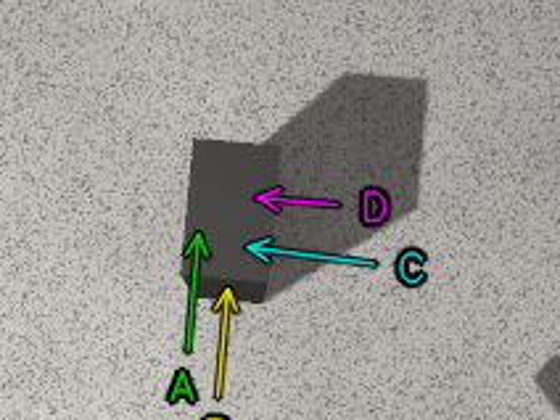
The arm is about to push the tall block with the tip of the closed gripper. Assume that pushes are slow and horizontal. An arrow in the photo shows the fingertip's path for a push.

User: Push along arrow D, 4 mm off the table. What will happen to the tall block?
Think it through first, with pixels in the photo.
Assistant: The push goes from (338, 205) to (258, 197).
In the photo, it goes mostly left.
The center of mass is at (232, 231). Projected to the push's height, it's at (233, 247).
The push's line passes above the center of mass.
Pushing left, above the center of mass, turns it counterclockwise.
Answer: It slides, and turns counterclockwise by about 20° (seen from above).
